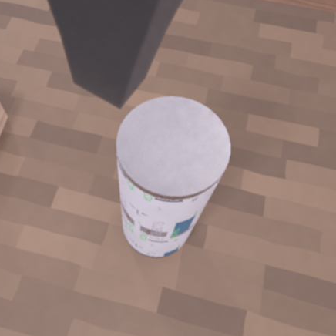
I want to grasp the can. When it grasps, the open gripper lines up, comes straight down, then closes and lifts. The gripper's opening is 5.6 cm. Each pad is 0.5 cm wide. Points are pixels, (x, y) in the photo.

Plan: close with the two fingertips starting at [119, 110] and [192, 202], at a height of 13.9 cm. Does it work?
No.
